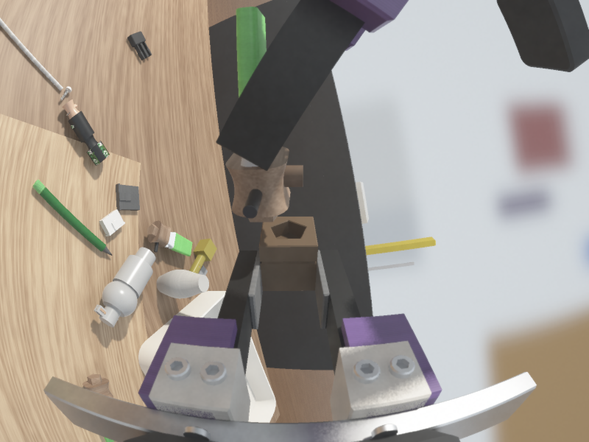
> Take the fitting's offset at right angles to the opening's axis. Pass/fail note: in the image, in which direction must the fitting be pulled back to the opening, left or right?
Right
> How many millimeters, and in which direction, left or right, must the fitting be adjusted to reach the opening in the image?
9.4 mm, right
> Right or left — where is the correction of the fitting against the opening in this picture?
Right
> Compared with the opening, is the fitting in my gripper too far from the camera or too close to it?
It's too close to the camera.
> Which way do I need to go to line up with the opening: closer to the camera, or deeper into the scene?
Deeper into the scene.
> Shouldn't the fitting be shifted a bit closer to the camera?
No
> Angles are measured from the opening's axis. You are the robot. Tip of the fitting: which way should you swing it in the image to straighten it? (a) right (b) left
b
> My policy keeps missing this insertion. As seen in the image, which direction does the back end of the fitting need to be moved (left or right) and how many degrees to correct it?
Right, 2 degrees
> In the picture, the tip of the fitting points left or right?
right
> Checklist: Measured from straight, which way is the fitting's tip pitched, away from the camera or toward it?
The tip is pitched 2° away from the camera.
